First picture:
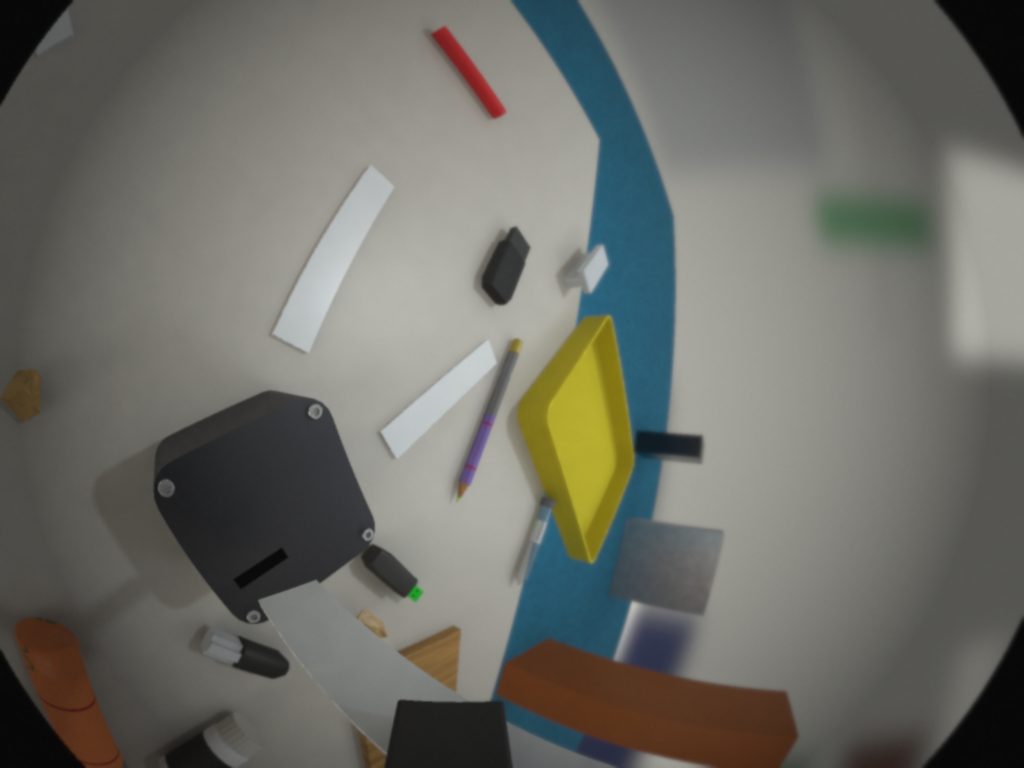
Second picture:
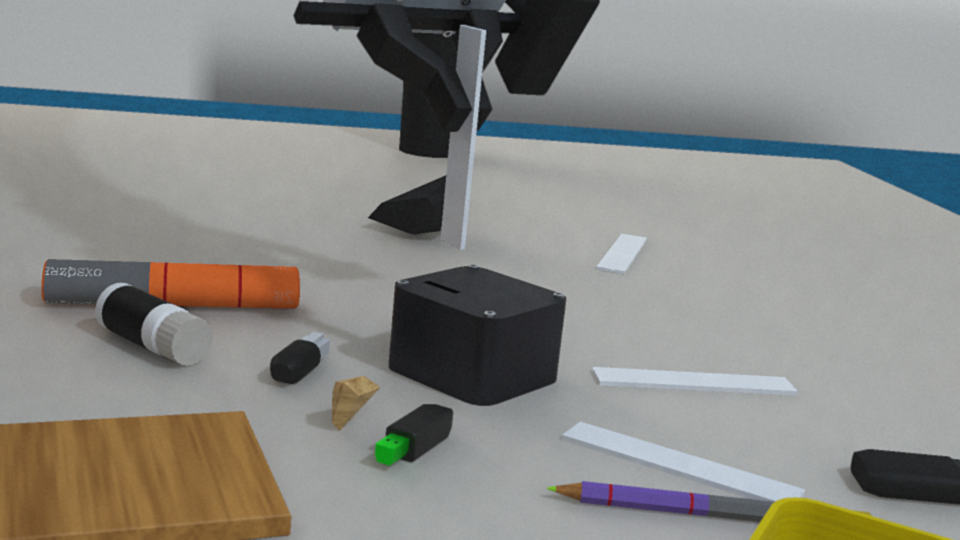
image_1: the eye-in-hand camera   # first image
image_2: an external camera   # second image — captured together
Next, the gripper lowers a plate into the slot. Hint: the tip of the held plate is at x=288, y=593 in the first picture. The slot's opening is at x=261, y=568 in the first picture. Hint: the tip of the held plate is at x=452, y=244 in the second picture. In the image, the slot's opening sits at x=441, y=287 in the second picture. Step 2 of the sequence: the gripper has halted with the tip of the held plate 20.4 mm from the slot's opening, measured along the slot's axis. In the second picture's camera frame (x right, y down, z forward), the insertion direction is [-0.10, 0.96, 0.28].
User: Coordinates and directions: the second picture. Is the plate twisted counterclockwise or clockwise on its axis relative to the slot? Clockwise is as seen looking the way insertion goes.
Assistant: clockwise

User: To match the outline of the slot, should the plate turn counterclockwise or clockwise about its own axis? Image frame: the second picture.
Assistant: counterclockwise

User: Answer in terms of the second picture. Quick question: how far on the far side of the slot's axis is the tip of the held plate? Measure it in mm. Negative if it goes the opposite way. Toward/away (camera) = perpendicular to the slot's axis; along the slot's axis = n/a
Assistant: -0.4
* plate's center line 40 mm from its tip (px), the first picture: x=376, y=686
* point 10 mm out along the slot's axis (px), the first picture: x=271, y=583
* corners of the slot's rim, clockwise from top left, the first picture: x=232, y=579, x=282, y=547, x=288, y=557, x=240, y=589
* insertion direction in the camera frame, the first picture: [-0.81, -0.03, 0.59]
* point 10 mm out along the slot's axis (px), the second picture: x=443, y=266
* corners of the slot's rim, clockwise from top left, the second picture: x=422, y=282, x=429, y=280, x=461, y=292, x=455, y=293
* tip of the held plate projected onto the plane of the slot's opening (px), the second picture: x=448, y=288
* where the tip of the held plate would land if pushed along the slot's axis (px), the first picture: x=264, y=560
